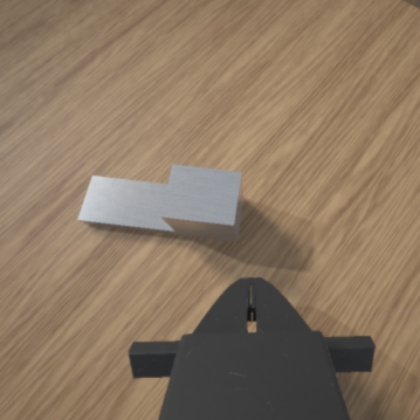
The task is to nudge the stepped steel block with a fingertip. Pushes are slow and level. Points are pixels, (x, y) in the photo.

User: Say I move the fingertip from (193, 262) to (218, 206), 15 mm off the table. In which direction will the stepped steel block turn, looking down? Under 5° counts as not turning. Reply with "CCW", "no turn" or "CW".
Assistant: CCW
